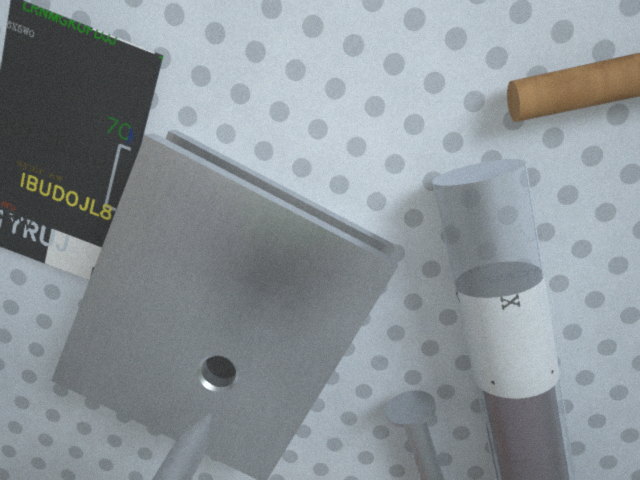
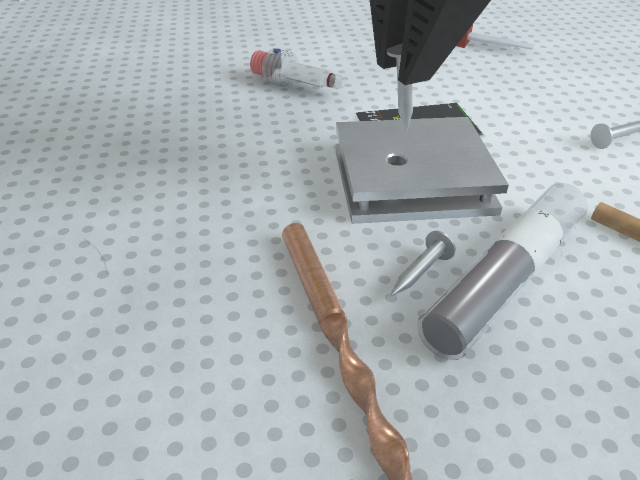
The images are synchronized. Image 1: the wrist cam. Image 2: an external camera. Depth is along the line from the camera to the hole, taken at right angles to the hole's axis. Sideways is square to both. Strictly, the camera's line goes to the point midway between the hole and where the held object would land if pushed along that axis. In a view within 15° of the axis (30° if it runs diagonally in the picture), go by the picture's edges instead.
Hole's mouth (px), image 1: [217, 373]
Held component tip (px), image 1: [209, 415]
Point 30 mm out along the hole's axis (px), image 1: [163, 477]
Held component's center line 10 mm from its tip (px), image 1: [185, 456]
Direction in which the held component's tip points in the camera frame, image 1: [0.19, -0.37, 0.91]
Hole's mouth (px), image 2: [396, 159]
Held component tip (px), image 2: [406, 130]
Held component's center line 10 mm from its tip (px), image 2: [405, 107]
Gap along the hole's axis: 15.1 mm
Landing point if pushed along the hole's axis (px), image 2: [402, 162]
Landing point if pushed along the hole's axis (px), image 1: [230, 371]
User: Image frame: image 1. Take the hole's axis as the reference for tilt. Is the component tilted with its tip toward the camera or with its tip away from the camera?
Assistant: It's tilted 7.4° with its tip toward the camera.
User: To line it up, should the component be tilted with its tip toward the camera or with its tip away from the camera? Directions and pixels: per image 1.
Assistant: Tilt it 7.4° with its tip away from the camera.
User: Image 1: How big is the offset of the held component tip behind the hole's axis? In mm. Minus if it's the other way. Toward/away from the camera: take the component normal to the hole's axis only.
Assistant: -1.9
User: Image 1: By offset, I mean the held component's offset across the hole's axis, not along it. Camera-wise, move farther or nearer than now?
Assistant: Farther
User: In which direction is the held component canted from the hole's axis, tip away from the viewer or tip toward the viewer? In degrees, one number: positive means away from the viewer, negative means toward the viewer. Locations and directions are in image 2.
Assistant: -0.9
